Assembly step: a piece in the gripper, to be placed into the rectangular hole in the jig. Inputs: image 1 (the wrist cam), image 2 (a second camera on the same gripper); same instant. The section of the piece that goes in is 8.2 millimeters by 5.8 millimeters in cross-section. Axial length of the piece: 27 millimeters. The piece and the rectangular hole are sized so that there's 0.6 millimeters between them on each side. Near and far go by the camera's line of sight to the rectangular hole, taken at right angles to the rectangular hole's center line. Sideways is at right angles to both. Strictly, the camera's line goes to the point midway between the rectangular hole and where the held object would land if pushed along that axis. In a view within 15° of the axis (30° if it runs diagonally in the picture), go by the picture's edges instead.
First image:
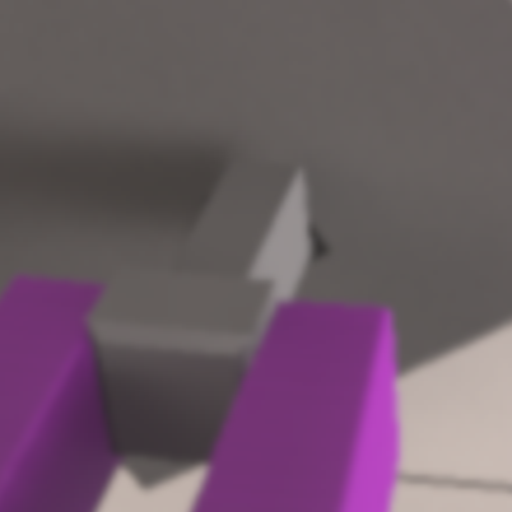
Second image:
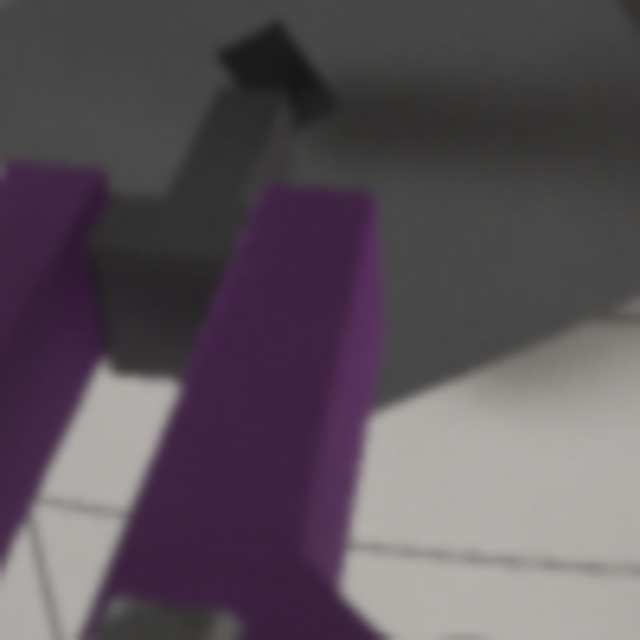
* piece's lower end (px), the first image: [270, 207]
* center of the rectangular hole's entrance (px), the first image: [266, 225]
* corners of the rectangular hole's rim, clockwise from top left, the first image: [201, 198], [265, 163], [332, 251], [267, 284]
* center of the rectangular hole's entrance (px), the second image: [278, 80]
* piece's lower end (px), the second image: [257, 132]
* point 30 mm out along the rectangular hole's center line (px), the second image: [180, 292]
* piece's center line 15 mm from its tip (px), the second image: [212, 232]
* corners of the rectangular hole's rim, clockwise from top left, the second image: [213, 54], [278, 19], [344, 107], [278, 140]
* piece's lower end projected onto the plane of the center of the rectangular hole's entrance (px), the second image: [265, 114]
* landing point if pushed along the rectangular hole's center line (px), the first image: [279, 190]
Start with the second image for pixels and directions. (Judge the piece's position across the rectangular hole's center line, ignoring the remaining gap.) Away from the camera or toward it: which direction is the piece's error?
Away from the camera.
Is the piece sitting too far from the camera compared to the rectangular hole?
Yes
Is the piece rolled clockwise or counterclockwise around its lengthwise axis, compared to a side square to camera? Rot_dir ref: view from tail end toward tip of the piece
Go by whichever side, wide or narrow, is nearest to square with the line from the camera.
counterclockwise
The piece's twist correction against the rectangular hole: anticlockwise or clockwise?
The twist correction is anticlockwise.
